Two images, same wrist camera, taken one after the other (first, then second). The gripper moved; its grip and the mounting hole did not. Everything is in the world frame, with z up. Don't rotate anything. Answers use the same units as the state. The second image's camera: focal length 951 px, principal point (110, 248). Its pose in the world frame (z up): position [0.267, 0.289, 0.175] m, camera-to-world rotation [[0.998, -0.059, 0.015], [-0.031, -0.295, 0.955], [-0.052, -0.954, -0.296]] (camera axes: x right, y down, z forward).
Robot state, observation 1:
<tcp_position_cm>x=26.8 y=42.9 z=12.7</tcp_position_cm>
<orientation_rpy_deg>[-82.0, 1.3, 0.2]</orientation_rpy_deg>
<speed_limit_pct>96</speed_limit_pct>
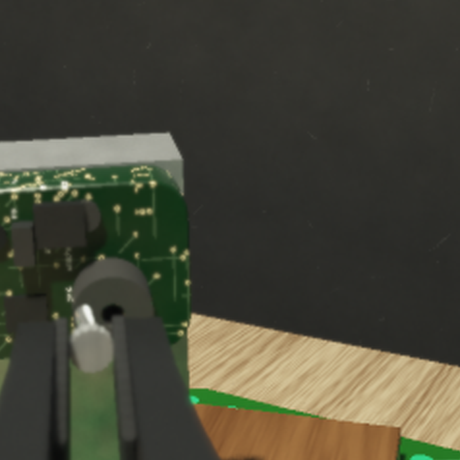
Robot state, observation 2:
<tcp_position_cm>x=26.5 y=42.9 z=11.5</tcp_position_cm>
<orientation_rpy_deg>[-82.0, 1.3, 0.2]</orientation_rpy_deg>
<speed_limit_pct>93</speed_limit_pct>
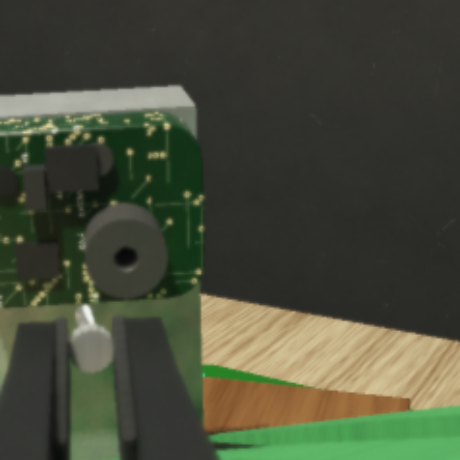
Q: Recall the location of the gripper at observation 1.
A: x=26.8 y=42.9 z=12.7

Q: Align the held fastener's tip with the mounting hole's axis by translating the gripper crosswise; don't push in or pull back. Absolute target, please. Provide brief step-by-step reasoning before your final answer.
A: Now at x=26.5 y=42.9 z=11.5
Move by x=0.8 y=0.0 z=0.3
x: 26.5 + 0.8 = 27.3
y: 42.9 + 0.0 = 42.9
z: 11.5 + 0.3 = 11.8
Final answer: x=27.3 y=42.9 z=11.8

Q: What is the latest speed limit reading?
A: 93%
